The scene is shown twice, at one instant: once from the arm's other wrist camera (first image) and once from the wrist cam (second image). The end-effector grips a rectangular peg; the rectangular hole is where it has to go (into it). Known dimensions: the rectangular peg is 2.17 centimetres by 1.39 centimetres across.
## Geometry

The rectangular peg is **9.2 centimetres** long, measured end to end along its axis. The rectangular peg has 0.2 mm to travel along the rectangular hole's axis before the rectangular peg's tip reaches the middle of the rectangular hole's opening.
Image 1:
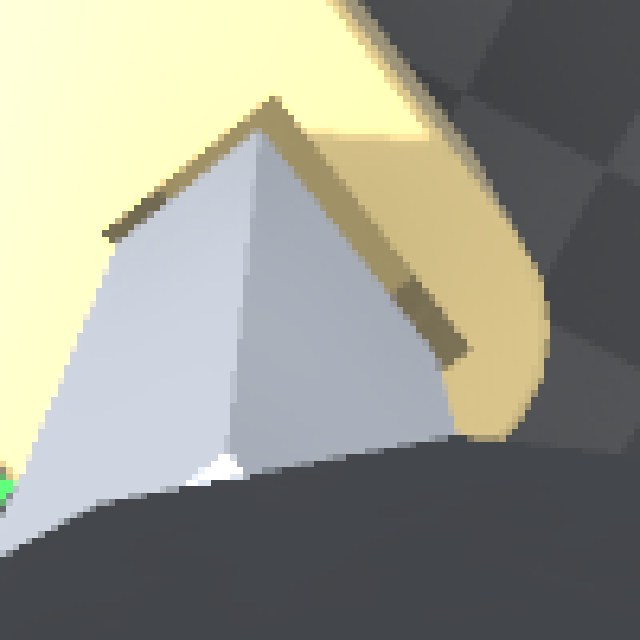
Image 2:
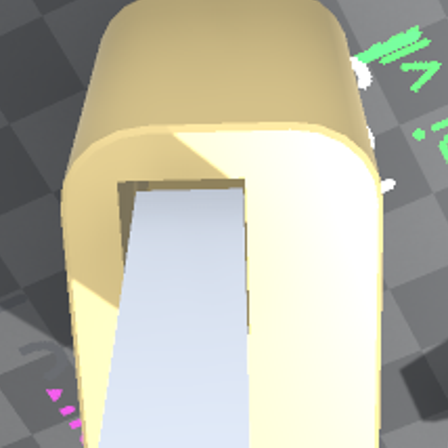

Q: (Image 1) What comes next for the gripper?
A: It's lined up and straight, so push it straight in.
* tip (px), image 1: [276, 300]
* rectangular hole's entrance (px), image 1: [288, 291]
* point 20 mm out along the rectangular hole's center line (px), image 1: [287, 349]
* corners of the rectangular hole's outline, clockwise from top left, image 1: [101, 232], [274, 92], [472, 349], [301, 478]
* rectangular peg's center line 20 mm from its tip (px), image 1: [275, 358]
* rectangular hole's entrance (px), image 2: [185, 260]
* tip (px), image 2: [193, 260]
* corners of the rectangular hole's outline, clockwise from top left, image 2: [116, 181], [245, 178], [249, 334], [128, 337]
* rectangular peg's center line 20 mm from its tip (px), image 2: [187, 365]
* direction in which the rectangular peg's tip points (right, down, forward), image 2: [0.00, -0.33, 0.94]
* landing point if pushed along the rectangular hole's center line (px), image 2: [193, 260]
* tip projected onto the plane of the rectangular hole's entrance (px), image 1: [276, 299]
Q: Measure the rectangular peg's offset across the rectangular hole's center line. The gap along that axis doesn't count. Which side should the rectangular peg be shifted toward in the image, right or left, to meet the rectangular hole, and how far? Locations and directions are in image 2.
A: Left, 1.1 mm
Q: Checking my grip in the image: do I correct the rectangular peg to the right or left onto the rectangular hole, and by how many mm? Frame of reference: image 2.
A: Left, 1.1 mm
